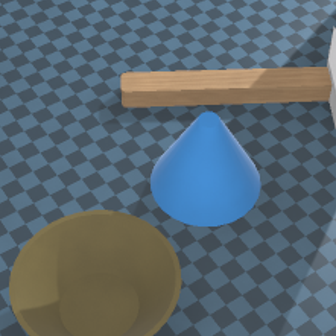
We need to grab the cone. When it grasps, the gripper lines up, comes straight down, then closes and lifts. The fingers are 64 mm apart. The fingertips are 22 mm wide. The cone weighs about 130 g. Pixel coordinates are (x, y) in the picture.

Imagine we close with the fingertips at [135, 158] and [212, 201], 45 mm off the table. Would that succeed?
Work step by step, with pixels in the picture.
Way in: clear.
Between the pads: nothing. They close 12 mm to the side of it.
Answer: No.
